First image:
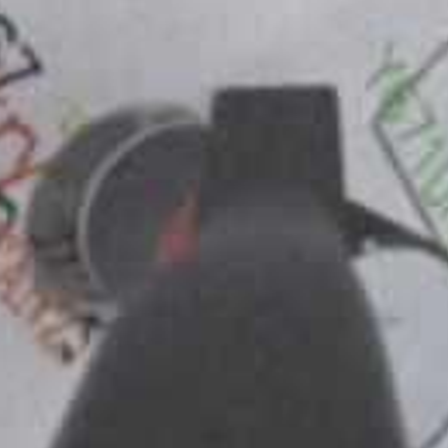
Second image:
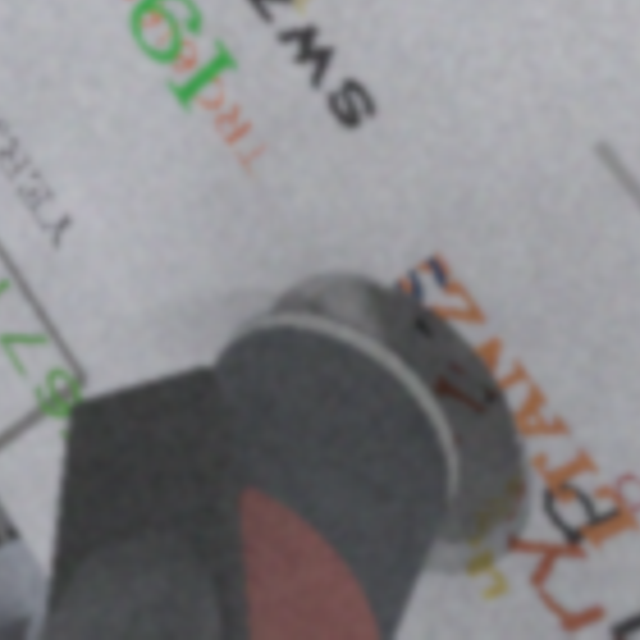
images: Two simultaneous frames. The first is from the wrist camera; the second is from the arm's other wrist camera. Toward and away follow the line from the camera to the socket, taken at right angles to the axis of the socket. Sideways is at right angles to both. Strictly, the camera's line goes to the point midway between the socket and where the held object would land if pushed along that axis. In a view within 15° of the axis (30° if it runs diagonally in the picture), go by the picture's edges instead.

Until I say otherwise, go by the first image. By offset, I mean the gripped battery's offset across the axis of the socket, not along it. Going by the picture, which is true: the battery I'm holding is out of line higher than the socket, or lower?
higher
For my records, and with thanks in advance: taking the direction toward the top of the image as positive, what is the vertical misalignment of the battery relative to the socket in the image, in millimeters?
+2.9 mm
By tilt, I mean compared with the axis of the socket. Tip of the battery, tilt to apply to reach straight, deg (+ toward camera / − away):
12°
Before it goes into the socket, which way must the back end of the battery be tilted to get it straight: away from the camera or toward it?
The back end must be tilted 12° away from the camera.
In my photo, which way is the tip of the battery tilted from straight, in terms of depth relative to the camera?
Away from the camera
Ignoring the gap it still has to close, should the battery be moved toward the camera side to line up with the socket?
Yes
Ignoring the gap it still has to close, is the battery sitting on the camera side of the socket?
No
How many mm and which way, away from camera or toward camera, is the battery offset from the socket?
3.9 mm away from the camera.
